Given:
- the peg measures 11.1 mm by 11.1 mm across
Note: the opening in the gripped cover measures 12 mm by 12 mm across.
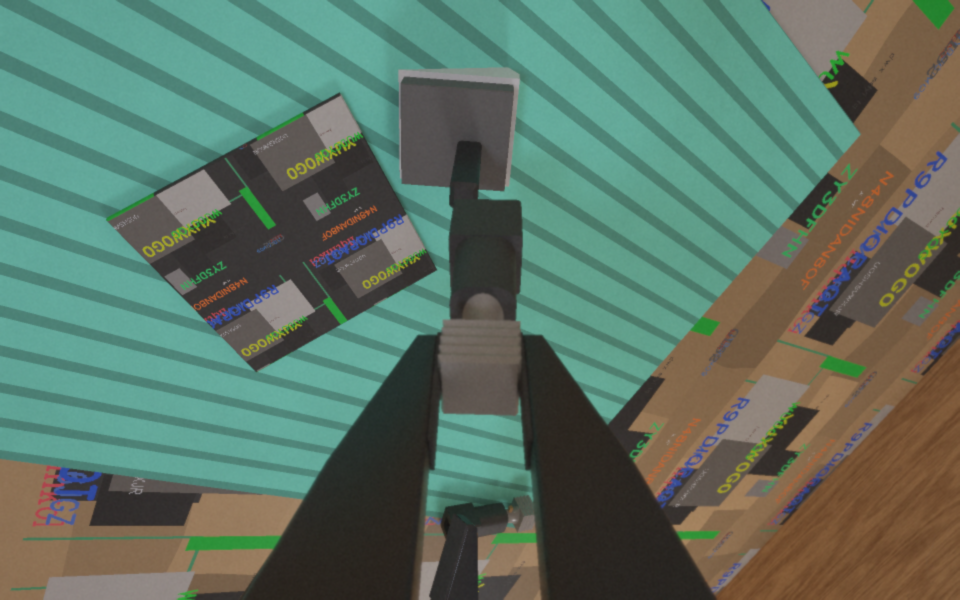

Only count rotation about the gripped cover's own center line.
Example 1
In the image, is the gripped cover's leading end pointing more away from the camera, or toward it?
Away
